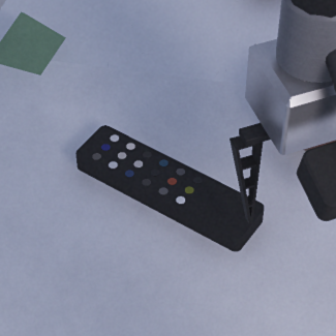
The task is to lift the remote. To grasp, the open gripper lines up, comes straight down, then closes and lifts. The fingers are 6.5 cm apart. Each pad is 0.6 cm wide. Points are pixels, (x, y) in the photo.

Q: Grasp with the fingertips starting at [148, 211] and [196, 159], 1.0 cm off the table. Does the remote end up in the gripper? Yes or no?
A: Yes
